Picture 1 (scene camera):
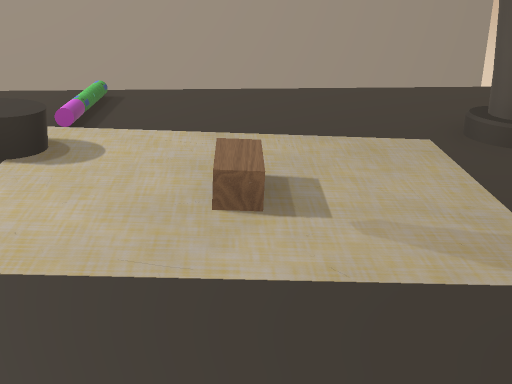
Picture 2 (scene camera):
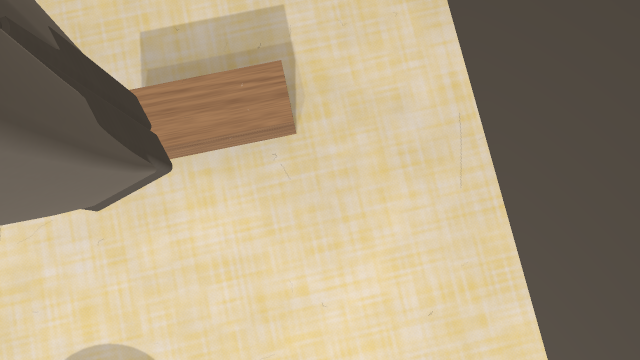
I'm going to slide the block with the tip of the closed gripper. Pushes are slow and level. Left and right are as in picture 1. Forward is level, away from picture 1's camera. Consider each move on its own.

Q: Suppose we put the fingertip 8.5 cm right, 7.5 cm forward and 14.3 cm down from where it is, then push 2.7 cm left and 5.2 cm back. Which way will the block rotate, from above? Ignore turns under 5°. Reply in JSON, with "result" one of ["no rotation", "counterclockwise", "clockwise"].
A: {"result": "counterclockwise"}

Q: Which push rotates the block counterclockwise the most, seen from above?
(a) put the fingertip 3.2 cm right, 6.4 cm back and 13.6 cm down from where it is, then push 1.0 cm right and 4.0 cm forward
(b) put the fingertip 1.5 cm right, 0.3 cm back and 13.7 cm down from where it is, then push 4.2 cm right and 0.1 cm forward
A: (b)

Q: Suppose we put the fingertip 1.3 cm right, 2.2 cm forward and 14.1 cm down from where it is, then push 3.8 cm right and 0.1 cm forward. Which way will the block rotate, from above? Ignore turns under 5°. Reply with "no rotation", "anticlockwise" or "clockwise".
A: clockwise

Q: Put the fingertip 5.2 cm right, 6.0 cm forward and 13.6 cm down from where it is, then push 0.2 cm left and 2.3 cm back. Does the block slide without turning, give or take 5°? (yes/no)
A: yes

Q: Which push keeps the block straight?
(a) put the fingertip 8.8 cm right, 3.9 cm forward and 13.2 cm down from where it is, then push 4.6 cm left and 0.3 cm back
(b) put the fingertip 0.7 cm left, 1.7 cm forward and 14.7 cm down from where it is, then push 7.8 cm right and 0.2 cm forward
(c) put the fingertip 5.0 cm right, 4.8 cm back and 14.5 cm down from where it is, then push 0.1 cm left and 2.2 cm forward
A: (c)

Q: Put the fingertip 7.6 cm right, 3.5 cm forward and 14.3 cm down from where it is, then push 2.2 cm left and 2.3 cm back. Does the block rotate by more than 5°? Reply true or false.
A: true
